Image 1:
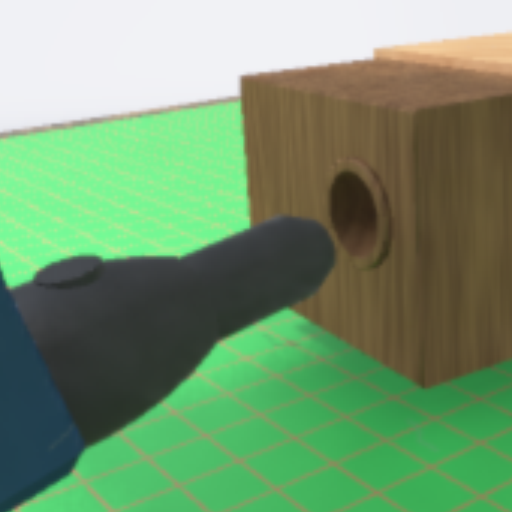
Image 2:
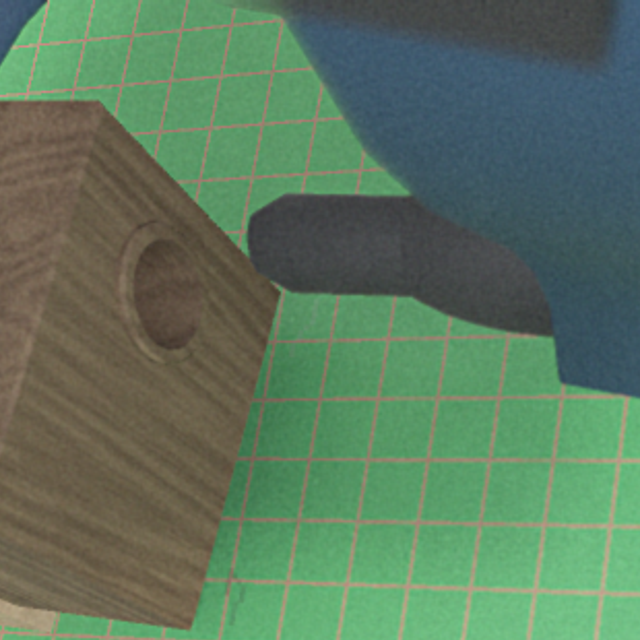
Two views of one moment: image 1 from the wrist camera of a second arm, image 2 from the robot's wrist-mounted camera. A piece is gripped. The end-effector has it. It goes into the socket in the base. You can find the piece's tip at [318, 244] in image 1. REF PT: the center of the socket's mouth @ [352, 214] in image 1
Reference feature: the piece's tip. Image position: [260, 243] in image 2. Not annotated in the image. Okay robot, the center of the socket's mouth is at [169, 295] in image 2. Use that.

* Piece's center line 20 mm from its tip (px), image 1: [173, 311]
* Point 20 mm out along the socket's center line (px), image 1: [213, 245]
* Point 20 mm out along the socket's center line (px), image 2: [326, 303]
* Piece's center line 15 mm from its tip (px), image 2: [391, 246]
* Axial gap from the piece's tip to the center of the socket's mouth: 10 mm
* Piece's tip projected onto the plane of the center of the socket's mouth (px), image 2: [187, 240]
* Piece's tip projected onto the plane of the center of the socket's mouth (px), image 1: [383, 229]
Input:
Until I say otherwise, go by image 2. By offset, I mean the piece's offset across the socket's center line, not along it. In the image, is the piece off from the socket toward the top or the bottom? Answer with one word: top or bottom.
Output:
top
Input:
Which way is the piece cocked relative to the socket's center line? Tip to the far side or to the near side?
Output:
Near side
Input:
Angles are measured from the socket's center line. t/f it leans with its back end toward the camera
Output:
false
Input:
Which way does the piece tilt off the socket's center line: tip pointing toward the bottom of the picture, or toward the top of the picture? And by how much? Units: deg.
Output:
Down, 0.9 degrees
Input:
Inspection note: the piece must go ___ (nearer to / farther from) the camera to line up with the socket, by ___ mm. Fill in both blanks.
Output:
Nearer to, 4 mm
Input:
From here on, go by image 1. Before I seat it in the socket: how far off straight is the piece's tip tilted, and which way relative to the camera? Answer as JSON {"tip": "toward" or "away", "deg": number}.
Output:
{"tip": "away", "deg": 2.7}
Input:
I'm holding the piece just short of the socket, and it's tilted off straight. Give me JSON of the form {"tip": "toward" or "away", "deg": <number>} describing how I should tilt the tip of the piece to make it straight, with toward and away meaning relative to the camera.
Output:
{"tip": "toward", "deg": 2.7}
